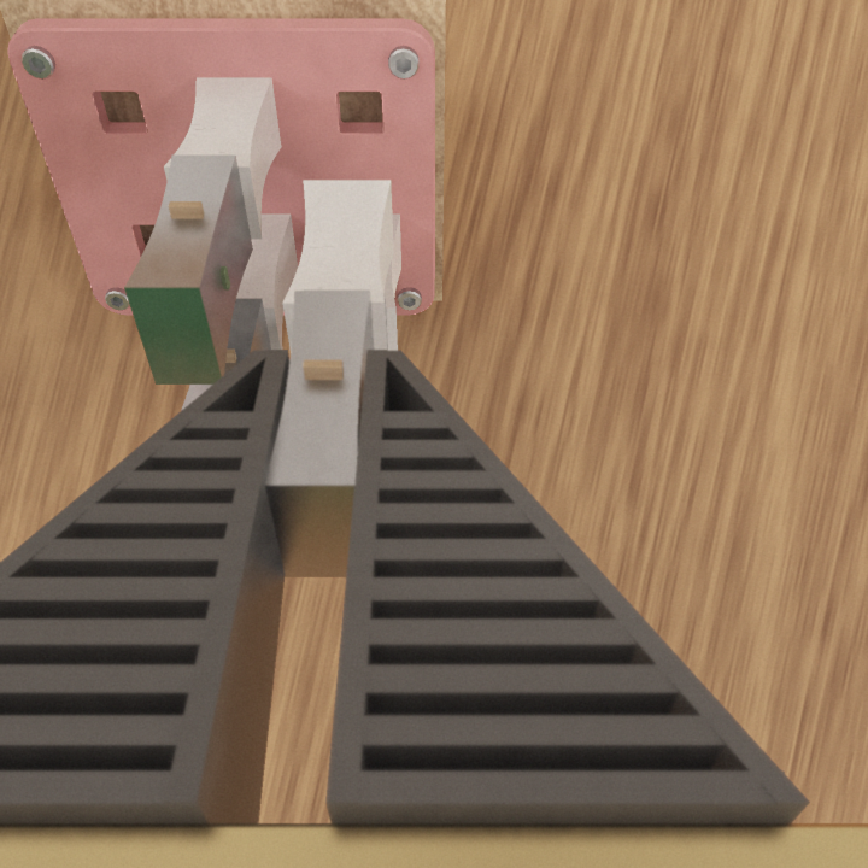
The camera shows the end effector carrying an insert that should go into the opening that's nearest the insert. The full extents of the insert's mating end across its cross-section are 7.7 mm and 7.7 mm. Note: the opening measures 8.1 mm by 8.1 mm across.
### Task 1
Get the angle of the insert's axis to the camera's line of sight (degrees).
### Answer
33

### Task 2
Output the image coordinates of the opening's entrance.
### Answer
[360, 113]

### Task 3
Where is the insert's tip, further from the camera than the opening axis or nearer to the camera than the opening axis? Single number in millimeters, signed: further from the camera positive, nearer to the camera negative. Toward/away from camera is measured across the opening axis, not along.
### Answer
-0.1

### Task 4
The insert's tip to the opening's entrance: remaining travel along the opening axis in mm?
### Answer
25.1 mm

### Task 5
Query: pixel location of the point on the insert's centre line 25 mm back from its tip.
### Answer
[343, 288]

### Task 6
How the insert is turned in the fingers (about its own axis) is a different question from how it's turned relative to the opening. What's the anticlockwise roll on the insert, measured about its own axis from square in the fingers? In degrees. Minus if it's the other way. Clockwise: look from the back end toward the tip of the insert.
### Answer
0

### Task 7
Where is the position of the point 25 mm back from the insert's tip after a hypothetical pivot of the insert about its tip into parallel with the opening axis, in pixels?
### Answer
[342, 288]

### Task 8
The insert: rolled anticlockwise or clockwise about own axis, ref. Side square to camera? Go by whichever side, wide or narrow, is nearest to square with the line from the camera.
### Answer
Anticlockwise

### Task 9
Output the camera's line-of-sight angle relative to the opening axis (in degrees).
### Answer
29

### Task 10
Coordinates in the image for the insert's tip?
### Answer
[352, 190]

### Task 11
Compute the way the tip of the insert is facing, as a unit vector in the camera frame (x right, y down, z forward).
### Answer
[0.00, -0.75, 0.66]

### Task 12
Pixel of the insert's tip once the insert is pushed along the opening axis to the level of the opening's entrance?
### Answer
[361, 112]
